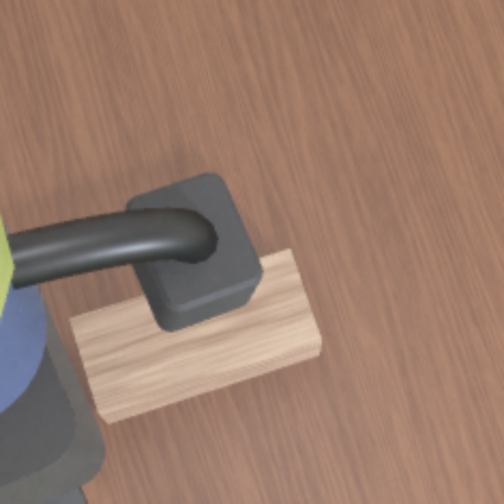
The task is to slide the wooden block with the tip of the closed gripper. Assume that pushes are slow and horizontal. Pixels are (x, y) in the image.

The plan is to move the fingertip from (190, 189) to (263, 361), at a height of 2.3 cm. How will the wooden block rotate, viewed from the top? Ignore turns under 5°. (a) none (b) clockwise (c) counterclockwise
b
